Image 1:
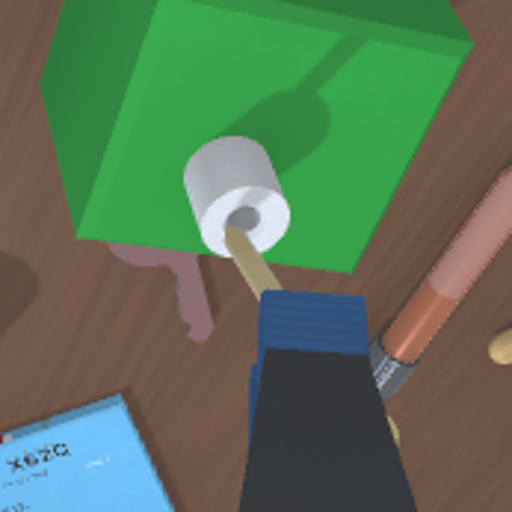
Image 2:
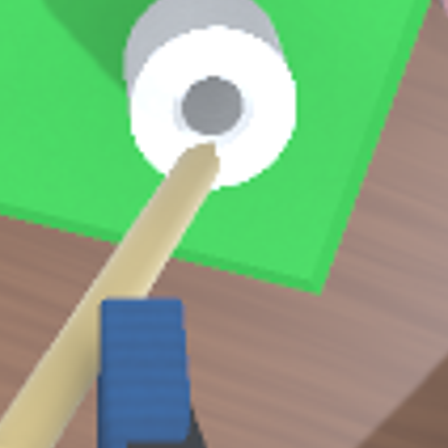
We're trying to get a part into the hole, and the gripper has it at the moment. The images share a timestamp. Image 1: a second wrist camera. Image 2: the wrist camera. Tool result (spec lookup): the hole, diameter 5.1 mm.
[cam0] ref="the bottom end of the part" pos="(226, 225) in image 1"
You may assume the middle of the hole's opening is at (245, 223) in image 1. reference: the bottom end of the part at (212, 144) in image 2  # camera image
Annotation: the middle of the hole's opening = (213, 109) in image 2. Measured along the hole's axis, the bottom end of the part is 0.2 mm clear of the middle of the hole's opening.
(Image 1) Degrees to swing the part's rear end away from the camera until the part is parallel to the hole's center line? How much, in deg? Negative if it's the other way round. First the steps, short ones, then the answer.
If it were straight, the part would be seen about 42° from end-on
It's seen about 27° from end-on
Its rear end leans 42 - 27 = 15° toward the camera, so its tip points away from the camera
So: 15
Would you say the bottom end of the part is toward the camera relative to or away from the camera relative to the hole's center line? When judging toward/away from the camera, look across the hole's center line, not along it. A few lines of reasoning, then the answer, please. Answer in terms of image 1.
Image 1: tip at (226, 225), hole at (245, 223)
Image 2: tip at (212, 144), hole at (213, 109)
Let g be the gap along the axis, d the offset away from image 1's camera, and s the offset to the right in image 1
s ≈ -2.8 mm
In image 1 it looks -0.6 mm out along the axis: 0.67 g + 0.74 d + 0.01 s = -0.6
In image 2 it looks -0.7 mm across the axis (right is positive): 1.0 d - 0.09 s = -0.7
Solving: g = 0.2 mm, d = -1.0 mm
So: Toward
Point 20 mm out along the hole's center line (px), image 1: (278, 313)
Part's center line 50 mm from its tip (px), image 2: (40, 412)
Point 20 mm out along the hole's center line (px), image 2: (234, 201)
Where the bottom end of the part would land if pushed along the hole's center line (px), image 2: (212, 143)
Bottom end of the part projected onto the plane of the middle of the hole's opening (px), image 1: (226, 224)
